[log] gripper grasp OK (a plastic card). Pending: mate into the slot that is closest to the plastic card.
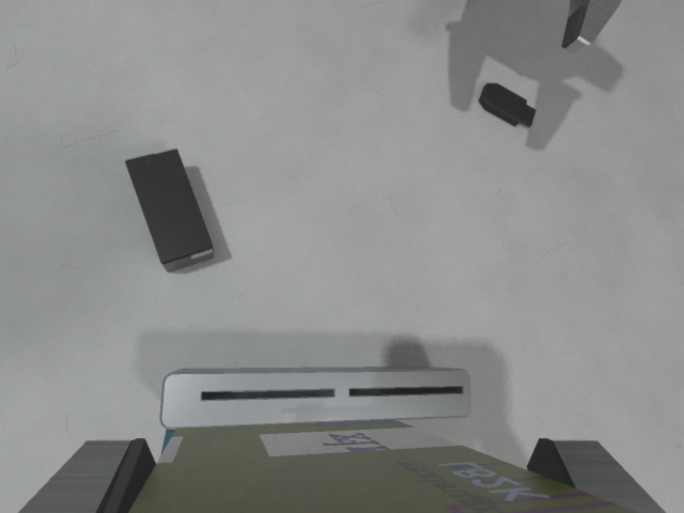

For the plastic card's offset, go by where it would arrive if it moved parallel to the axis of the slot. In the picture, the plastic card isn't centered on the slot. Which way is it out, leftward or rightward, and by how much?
Leftward, 4 mm
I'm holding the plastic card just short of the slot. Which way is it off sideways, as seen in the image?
Left.
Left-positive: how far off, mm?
4 mm
